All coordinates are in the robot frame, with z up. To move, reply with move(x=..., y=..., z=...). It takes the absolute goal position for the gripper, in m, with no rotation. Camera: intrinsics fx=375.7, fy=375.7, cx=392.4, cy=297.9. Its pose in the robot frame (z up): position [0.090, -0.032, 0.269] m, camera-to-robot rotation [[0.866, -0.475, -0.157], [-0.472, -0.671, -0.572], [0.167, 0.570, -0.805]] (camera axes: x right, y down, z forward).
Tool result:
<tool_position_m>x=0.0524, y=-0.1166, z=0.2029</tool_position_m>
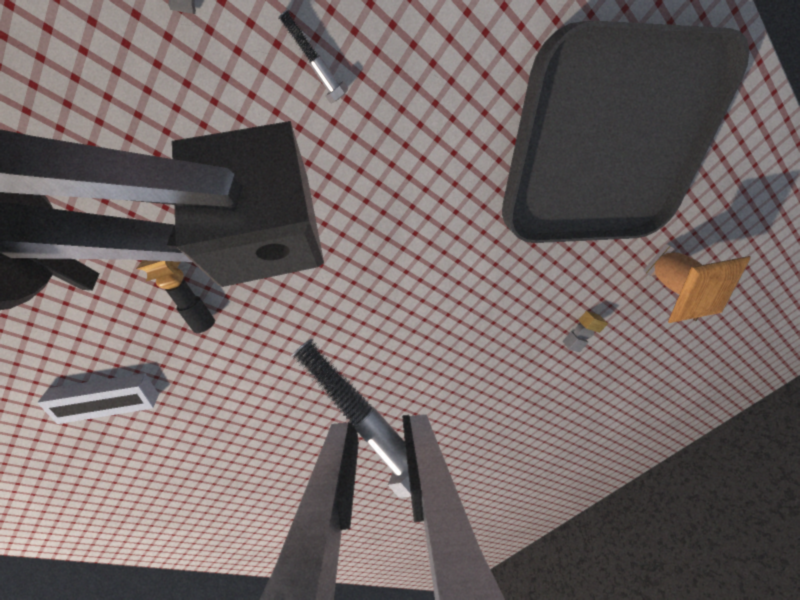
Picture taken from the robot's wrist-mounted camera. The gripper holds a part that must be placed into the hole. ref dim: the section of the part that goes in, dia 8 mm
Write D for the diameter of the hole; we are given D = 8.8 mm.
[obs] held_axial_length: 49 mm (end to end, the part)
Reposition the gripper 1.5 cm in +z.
move(x=0.0524, y=-0.1166, z=0.2179)
